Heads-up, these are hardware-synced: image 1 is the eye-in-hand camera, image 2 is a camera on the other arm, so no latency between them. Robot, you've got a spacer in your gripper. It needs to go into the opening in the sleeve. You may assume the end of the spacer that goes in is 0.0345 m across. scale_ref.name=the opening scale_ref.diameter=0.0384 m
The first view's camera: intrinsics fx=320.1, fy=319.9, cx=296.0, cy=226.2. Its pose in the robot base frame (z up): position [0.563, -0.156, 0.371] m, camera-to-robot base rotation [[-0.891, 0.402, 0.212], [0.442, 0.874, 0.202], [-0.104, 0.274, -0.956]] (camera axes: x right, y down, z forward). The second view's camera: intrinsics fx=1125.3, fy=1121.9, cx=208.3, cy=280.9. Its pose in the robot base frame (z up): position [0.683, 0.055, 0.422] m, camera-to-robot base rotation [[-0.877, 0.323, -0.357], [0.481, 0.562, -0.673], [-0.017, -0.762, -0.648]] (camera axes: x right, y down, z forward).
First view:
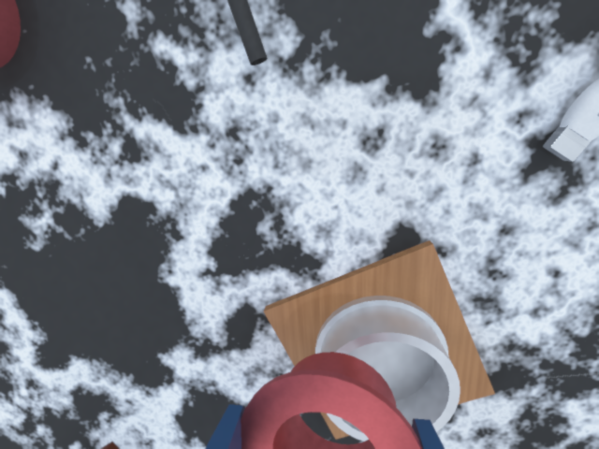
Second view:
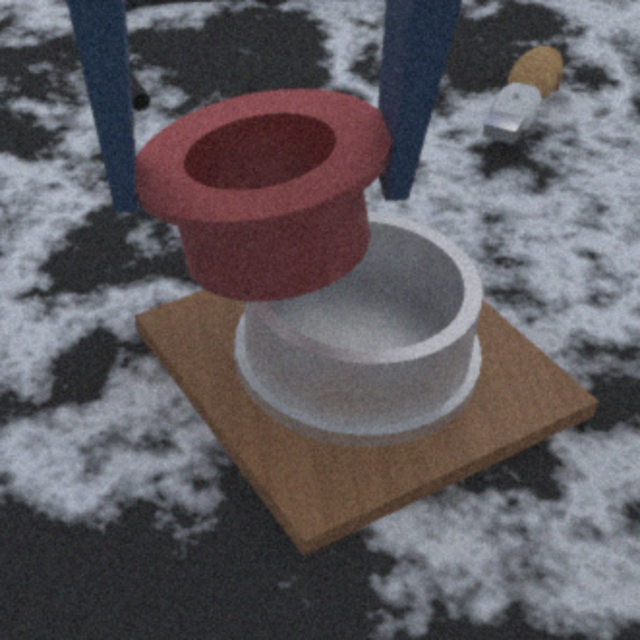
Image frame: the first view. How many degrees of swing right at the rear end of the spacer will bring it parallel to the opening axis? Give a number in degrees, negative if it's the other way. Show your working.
Leading end at (337, 404)
10 mm back along its center line: (332, 429)
If it were straight, that would be at (338, 433)
The difference has a component of 5.5 px left
At about 3.63 px/mm, that's 5.5 / 3.63 = 1.5 mm
Its rear end leans asin(1.5 / 10) = 9° that way, so its leading end points right
Answer: 9

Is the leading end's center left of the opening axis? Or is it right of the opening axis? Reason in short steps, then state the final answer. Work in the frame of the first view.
Leading end at (337, 404), opening at (387, 392)
Gap along the axis ≈ 8.2 mm
Pushed straight in, it lands at (337, 384)
Its miss has a component of 49.1 px left
Scale that way ≈ 3.09 px/mm
Offset = 49.1 / 3.09 = 15.9 mm
Answer: Left

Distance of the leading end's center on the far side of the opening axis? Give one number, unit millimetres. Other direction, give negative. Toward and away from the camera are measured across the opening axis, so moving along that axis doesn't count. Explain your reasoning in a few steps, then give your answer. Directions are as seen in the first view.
The first view: leading end at (337, 404), opening at (387, 392)
The second view: leading end at (277, 246), opening at (362, 281)
Let g be the gap along the axis, d the offset away from the first view's camera, and s the offset to the right in the first view
s ≈ -15.9 mm
In the first view it looks 1.6 mm out along the axis: 0.69 g + 0.72 d + 0.07 s = 1.6
In the second view it looks 5.1 mm out along the axis: 0.76 g - 0.6 d + 0.23 s = 5.1
Solving: g = 8.3 mm, d = -4.1 mm
Answer: -4.1

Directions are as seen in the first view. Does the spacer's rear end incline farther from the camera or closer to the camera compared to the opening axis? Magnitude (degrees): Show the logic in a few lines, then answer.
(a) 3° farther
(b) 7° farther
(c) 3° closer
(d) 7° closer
Leading end at (337, 404)
10 mm back along its center line: (332, 429)
If it were straight, that would be at (338, 433)
The difference has a component of 3.8 px closer to the camera
At about 2.9 px/mm, that's 3.8 / 2.9 = 1.3 mm
Its rear end leans asin(1.3 / 10) = 7° that way, so its leading end points farther from the camera
Answer: d

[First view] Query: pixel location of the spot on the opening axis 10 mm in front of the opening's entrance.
(393, 418)

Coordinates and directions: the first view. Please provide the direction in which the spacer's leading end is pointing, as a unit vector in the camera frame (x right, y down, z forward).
[0.27, -0.16, 0.95]

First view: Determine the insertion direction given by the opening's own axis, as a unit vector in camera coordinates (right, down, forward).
[0.10, -0.27, 0.96]

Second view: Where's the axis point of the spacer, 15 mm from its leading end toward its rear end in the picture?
(264, 177)

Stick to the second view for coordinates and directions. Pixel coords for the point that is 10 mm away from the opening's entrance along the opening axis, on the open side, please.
(366, 240)

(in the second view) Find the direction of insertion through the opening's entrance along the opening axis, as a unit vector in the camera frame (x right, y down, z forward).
[0.02, 0.76, 0.65]

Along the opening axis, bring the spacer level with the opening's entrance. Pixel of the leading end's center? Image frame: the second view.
(276, 279)

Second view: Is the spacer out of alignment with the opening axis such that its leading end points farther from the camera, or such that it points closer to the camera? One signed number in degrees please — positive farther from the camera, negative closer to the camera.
-5

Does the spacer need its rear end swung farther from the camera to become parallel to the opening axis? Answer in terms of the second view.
No
